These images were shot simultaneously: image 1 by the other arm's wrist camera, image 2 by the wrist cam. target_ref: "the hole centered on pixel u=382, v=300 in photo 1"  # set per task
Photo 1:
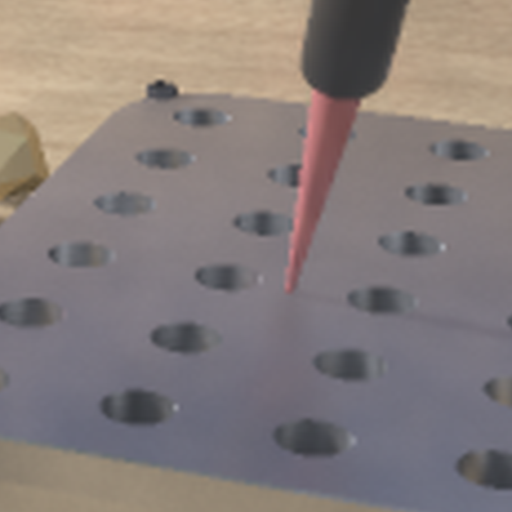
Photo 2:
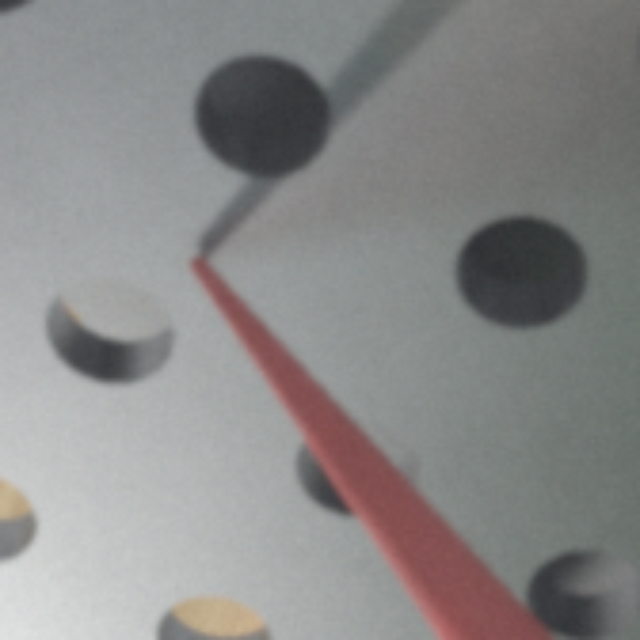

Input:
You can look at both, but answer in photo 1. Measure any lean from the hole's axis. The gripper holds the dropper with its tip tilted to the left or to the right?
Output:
The tip is tilted to the left.
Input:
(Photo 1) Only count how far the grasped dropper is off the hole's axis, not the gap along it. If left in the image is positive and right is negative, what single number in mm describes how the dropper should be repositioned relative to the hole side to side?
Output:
-13.4 mm
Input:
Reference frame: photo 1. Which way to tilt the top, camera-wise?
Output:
Away from the camera.
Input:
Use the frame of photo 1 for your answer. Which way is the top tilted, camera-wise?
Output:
Toward the camera.
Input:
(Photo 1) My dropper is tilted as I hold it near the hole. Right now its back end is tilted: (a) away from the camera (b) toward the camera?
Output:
b
